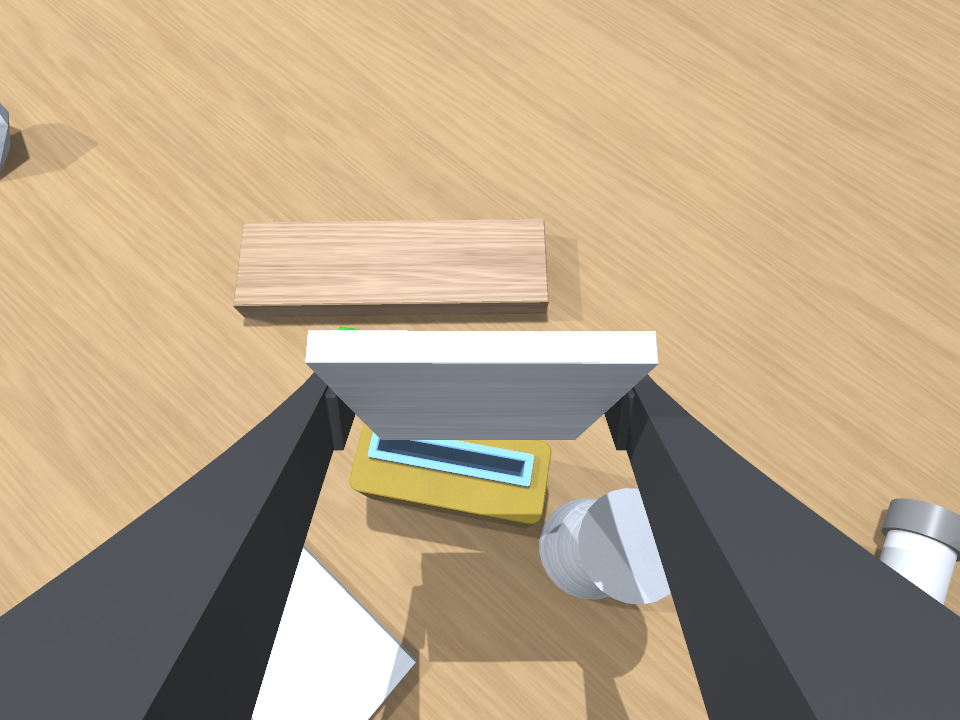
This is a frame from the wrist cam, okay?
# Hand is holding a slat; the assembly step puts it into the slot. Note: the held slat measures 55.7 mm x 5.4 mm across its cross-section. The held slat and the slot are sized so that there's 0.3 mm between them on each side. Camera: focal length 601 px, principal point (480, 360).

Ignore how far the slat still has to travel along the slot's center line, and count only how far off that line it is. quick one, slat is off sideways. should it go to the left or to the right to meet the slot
to the left

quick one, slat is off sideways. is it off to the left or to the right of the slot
to the right

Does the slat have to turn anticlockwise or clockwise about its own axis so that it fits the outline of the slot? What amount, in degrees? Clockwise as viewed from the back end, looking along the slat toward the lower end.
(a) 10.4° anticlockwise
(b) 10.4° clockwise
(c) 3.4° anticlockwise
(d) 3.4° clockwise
b

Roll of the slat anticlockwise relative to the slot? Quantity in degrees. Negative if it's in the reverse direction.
10.4

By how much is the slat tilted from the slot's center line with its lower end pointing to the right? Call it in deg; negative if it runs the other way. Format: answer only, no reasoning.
-0.7

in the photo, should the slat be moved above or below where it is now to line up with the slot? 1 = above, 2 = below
1

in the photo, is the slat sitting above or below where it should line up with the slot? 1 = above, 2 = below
2

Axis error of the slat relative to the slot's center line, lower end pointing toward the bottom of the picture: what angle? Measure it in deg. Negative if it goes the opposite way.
-1.9
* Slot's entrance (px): (450, 455)
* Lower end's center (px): (478, 430)
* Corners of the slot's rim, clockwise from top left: (380, 434), (525, 461), (522, 476), (377, 449)
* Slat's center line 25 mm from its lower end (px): (478, 414)
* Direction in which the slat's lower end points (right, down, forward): [-0.01, 0.28, 0.96]

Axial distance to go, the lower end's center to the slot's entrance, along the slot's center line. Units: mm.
Hard to tell from nearly end-on: roughly 46 to 70 mm. A look from the side would settle it.
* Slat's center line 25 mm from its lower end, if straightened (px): (477, 411)
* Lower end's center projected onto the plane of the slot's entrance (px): (478, 460)
